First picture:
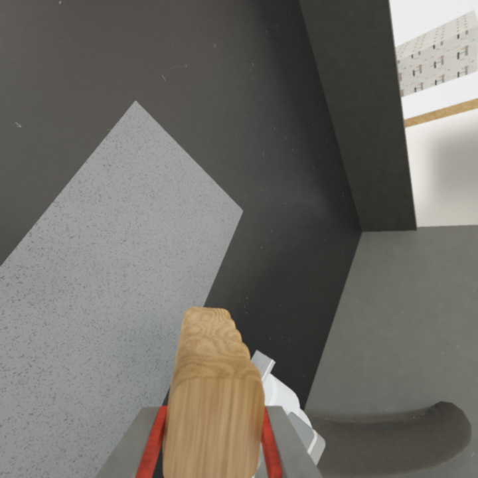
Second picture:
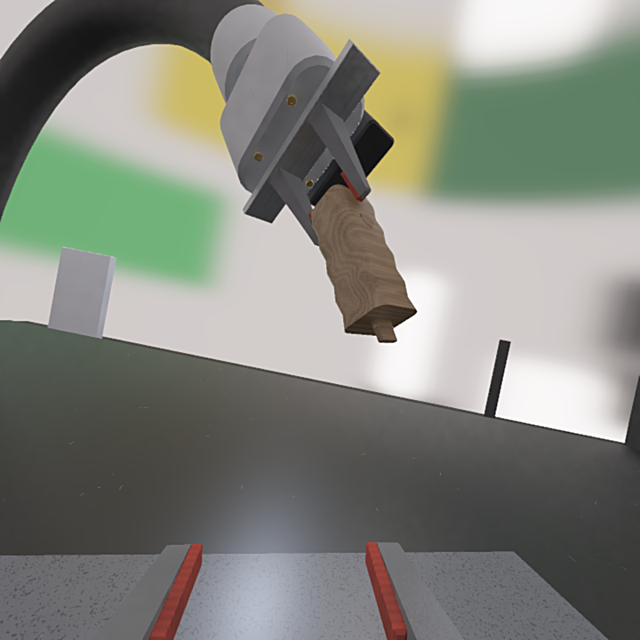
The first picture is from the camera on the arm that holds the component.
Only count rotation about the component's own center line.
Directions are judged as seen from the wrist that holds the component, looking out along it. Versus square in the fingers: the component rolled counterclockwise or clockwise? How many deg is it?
4° clockwise
